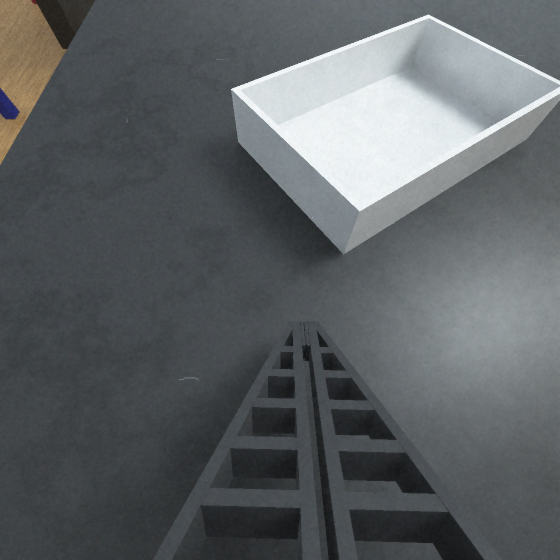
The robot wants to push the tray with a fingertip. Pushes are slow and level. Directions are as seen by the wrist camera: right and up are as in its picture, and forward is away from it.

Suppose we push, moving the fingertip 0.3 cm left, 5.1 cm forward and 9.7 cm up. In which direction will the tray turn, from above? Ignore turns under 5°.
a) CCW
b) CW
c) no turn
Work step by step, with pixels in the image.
The push goes from (303, 328) to (291, 156).
In the image, it goes mostly up.
The center of mass is at (389, 125). Projected to the push's height, it's at (391, 119).
The push's line passes left of the center of mass.
Pushing up, left of the center of mass, turns it clockwise.
Answer: b

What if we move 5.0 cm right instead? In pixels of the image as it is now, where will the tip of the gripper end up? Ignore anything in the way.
(416, 328)
